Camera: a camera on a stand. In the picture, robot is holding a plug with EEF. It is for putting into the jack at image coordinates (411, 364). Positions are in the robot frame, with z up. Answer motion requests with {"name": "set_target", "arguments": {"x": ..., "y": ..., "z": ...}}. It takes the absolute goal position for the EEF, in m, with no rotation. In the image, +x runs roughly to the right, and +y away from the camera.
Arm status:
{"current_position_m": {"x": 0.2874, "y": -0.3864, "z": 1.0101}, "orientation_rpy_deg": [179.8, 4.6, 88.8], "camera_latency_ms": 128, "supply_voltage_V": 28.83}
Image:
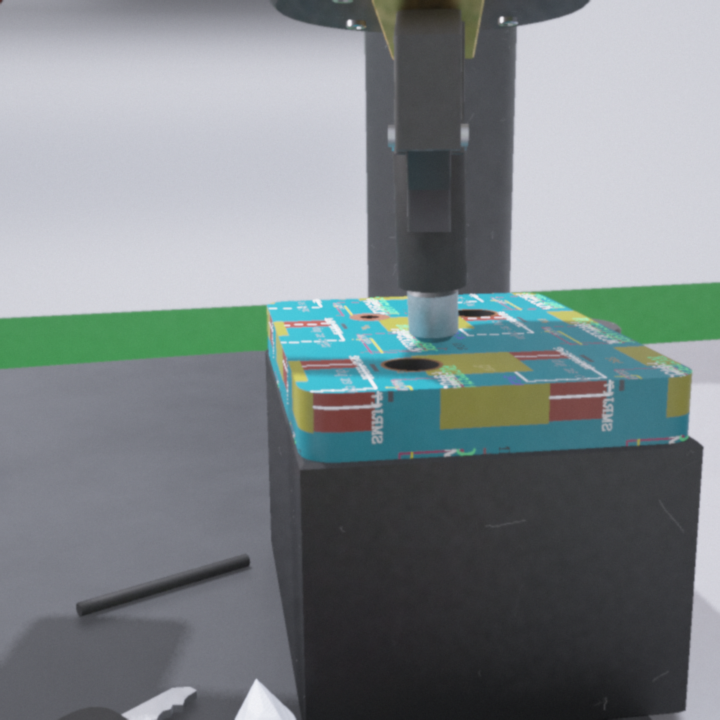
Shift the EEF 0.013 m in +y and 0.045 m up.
{"name": "set_target", "arguments": {"x": 0.2874, "y": -0.3734, "z": 1.0551}}
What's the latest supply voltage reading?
28.83 V
